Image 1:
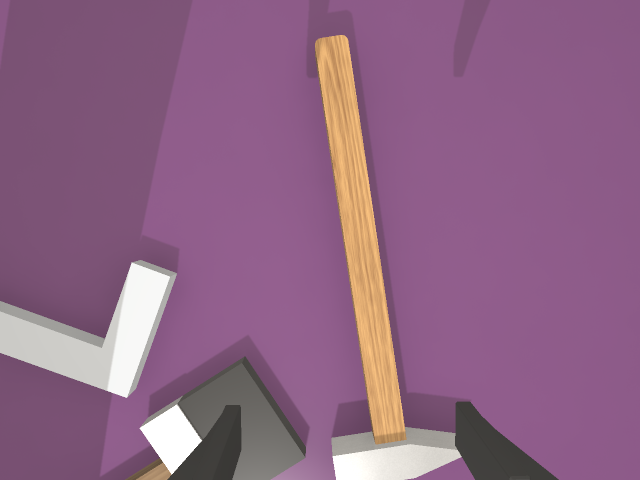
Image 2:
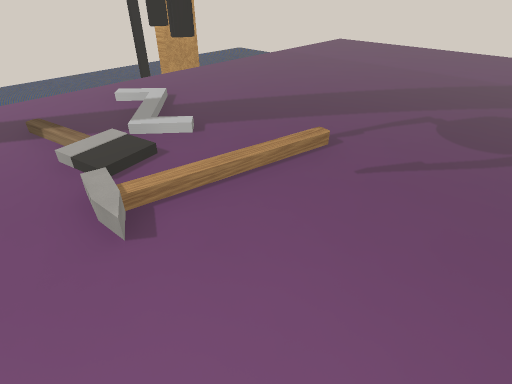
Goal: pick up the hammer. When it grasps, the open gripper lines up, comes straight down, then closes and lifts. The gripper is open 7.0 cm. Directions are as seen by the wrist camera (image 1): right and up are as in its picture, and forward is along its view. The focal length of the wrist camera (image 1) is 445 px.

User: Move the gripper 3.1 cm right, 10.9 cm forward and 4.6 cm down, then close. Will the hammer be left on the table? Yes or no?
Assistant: Yes

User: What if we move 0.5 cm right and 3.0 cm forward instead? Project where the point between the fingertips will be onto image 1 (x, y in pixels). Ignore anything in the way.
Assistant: (357, 393)

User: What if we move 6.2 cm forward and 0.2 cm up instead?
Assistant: (340, 366)

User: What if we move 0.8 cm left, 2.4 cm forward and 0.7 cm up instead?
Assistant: (323, 380)

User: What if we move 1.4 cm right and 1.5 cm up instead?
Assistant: (392, 379)

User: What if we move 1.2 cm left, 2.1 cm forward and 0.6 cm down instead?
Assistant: (313, 417)

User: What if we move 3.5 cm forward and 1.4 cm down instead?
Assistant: (342, 424)

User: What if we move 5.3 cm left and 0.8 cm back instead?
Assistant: (180, 436)
